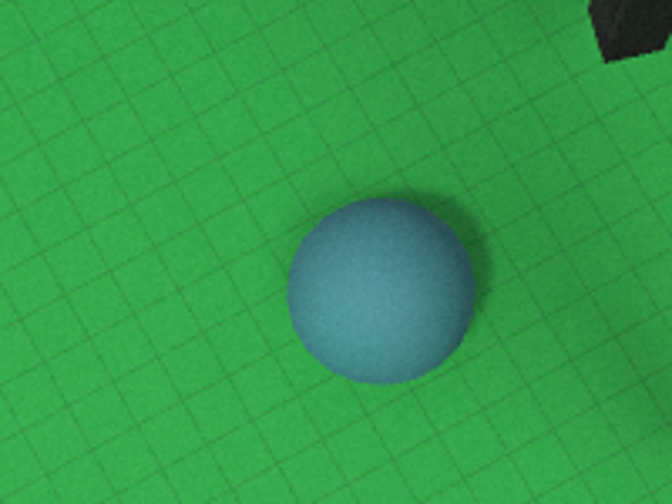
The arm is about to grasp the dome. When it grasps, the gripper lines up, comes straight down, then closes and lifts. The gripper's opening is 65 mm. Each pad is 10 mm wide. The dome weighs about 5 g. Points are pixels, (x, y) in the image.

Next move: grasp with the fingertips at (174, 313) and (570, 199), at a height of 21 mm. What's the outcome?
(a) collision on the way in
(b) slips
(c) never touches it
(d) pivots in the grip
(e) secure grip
c
